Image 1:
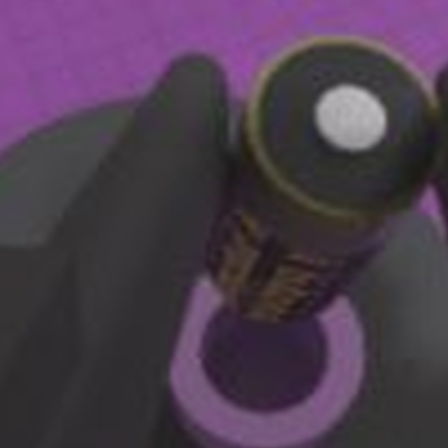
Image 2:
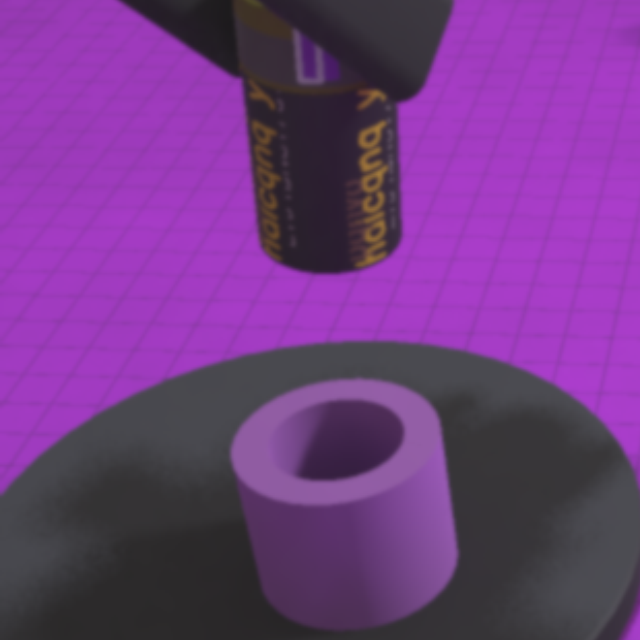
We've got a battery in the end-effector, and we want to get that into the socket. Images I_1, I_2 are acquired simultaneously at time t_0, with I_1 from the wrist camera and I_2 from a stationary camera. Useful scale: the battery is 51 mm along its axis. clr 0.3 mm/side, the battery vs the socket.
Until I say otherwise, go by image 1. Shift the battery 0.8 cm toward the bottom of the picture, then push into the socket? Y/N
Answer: No. Tilt the battery's tail end 6 degrees to the left, pivoting on its bottom. Then make that move, and guide it straight in.
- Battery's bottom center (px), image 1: (278, 250)
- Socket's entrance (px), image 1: (265, 350)
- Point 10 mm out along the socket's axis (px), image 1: (267, 339)
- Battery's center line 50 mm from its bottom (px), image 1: (349, 122)
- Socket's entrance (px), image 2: (336, 438)
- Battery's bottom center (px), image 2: (331, 235)
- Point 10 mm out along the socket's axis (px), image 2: (328, 397)
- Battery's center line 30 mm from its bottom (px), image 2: (320, 88)
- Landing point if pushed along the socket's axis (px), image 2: (362, 418)
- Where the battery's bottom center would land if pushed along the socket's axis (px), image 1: (265, 313)
